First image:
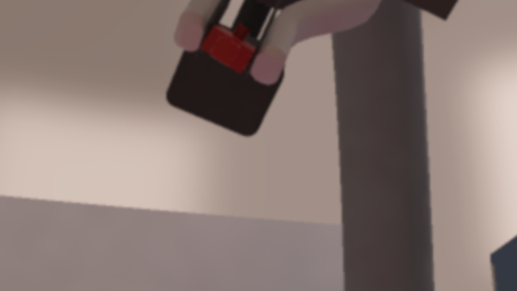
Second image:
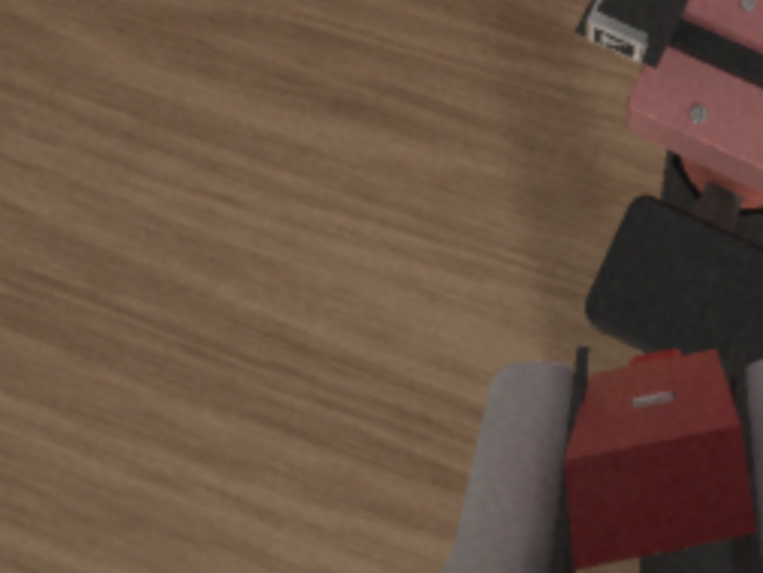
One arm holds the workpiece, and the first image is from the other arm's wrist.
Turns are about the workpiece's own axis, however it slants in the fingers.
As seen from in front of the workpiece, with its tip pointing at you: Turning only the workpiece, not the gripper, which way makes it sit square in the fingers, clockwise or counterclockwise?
counterclockwise

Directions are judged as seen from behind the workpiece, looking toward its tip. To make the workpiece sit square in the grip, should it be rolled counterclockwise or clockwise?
clockwise

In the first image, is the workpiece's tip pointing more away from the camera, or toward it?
toward

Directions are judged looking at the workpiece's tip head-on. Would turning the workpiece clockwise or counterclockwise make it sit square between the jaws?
counterclockwise

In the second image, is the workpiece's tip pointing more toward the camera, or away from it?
away
